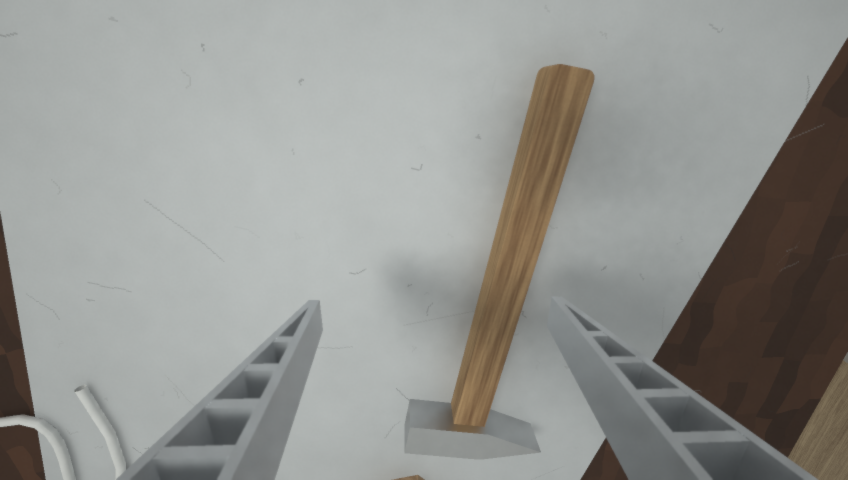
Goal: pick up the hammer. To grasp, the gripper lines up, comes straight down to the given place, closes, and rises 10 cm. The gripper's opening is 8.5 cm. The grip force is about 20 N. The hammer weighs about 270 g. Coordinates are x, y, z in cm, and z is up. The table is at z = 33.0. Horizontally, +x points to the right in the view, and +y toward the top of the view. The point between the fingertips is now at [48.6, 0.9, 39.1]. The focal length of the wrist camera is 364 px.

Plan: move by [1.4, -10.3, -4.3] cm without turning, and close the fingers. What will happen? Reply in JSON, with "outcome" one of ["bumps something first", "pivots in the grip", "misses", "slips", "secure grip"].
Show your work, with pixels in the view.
Open fingertips: [380, 422] and [523, 419]
Their height above the table: 1.8 cm
Way in: clear.
The fingers overlap it by 0.3 cm from their tips.
They meet a corner or a slope.
That's too steep for friction to hold.
Answer: {"outcome": "slips"}

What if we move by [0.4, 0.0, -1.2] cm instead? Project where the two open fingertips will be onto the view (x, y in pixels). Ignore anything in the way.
[337, 297] and [547, 294]

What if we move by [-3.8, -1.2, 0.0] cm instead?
[221, 343] and [447, 339]

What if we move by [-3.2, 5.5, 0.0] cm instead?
[195, 164] and [470, 165]

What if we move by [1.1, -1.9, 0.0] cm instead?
[355, 355] and [570, 351]
